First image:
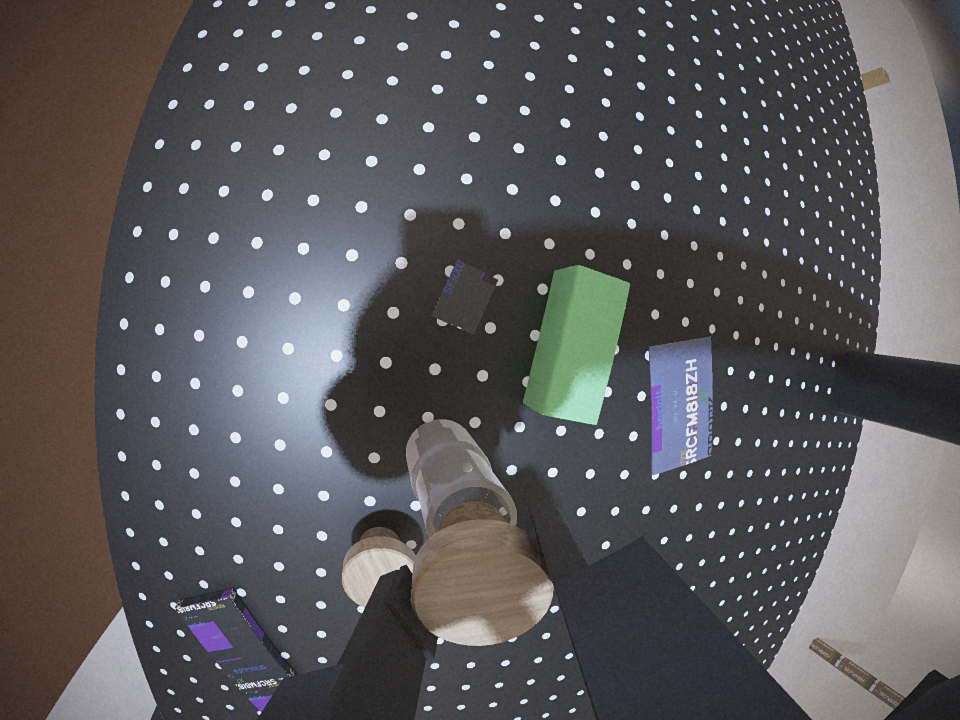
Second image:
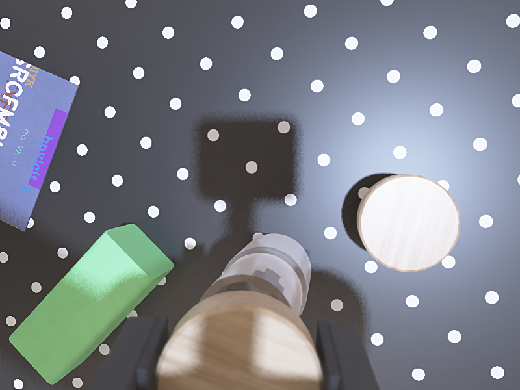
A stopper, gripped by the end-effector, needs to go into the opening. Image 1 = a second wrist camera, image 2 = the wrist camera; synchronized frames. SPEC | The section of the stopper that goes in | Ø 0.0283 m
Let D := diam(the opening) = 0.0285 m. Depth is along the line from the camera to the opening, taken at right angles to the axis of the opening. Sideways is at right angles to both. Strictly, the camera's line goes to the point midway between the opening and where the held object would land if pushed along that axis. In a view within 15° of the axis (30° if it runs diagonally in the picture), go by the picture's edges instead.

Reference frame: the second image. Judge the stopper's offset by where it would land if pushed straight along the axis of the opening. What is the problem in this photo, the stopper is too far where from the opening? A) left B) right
B

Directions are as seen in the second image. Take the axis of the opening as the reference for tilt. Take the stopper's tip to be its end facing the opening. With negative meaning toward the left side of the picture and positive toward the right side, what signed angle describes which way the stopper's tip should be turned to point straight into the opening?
+8°
